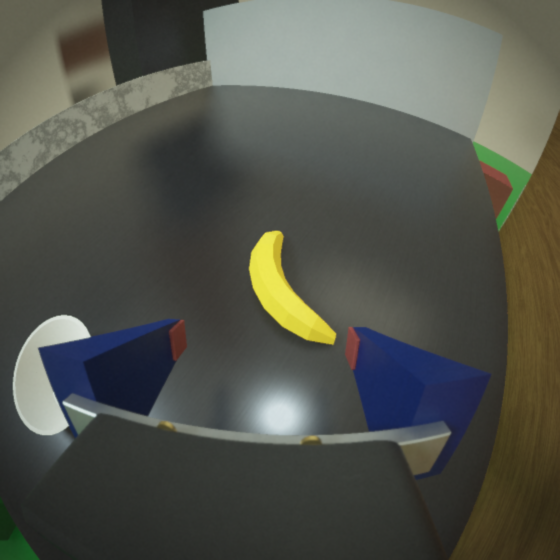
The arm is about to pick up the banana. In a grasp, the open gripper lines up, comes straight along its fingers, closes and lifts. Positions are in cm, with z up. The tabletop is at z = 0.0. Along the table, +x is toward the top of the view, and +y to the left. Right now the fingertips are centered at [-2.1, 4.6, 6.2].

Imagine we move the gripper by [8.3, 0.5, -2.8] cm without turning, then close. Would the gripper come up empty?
Yes.

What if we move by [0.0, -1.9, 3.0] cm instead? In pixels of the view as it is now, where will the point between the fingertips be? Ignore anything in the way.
[307, 309]

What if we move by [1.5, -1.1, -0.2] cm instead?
[284, 316]
